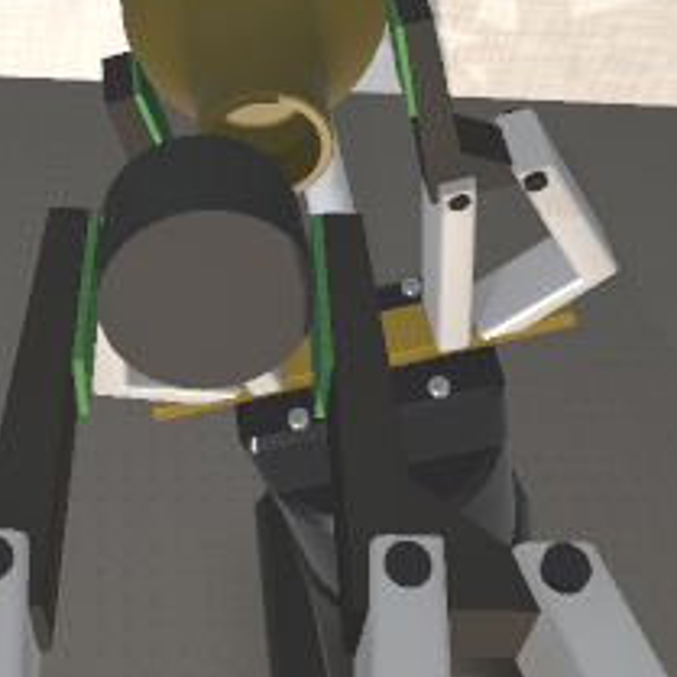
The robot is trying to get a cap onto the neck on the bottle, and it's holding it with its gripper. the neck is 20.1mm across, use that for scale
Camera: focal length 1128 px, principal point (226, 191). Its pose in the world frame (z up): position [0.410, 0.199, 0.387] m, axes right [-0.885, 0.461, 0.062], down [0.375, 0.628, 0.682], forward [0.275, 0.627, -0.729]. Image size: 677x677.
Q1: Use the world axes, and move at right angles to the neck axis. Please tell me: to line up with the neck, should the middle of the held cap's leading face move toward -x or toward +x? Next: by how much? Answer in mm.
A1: -x, 7.7 mm

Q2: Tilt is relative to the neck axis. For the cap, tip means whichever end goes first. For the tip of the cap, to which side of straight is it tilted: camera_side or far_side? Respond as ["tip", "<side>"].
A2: ["tip", "far_side"]

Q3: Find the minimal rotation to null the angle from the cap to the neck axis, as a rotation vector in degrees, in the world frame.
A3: [-6, 7, 1]

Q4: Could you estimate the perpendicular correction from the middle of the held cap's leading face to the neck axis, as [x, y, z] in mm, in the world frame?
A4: [-7.7, 5.3, 0.5]

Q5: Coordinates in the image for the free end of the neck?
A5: (265, 149)

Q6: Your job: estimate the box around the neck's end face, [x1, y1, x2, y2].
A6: [198, 95, 331, 200]

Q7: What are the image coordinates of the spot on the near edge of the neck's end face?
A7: (264, 94)

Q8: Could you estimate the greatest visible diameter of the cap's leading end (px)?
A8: 198 px

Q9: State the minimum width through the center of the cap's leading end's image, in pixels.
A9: 166 px

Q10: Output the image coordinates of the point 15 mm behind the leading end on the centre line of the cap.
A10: (206, 287)

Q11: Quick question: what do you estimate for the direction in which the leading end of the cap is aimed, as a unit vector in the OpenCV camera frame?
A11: [-0.07, -0.51, 0.86]

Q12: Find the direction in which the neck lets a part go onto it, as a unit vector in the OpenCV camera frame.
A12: [-0.02, -0.64, 0.77]

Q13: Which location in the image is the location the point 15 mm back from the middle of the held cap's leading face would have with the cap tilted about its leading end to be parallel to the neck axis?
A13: (200, 301)

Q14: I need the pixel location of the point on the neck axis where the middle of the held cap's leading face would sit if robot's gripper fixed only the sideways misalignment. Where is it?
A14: (270, 226)

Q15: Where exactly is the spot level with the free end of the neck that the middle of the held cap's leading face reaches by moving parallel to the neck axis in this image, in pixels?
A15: (200, 144)

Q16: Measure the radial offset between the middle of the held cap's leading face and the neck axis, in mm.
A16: 9.3 mm
